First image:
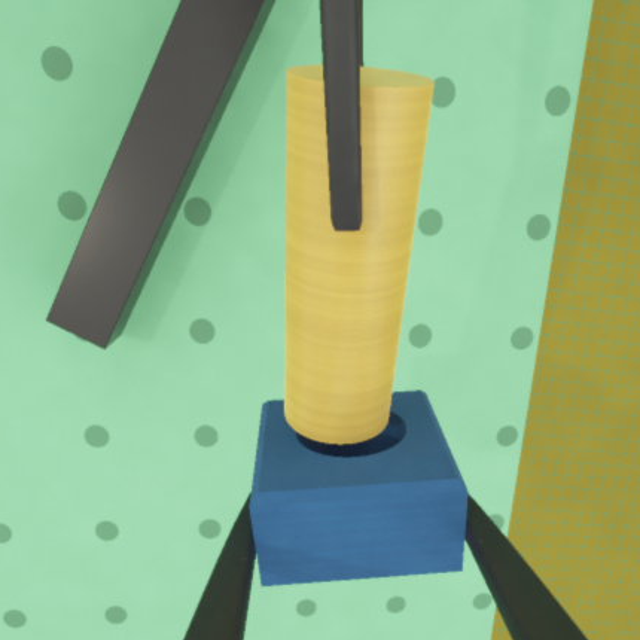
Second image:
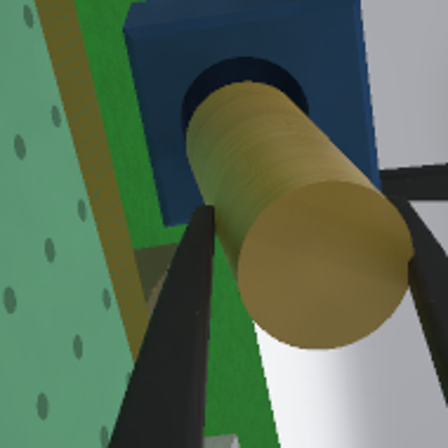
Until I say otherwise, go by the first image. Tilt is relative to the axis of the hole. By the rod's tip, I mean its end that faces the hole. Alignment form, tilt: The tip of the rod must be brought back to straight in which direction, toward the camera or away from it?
The tip must be brought back 8° toward the camera.

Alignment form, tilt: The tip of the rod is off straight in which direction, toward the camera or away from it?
The tip is off straight by 8° away from the camera.

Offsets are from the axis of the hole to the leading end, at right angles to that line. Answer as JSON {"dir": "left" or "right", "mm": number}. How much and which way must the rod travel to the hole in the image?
{"dir": "right", "mm": 3.7}

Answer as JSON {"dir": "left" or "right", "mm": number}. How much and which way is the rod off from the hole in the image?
{"dir": "left", "mm": 3.7}

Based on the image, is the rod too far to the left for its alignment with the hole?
Yes

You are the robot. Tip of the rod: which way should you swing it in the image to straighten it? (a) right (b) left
a

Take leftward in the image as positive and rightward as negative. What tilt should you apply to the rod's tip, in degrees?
-6°
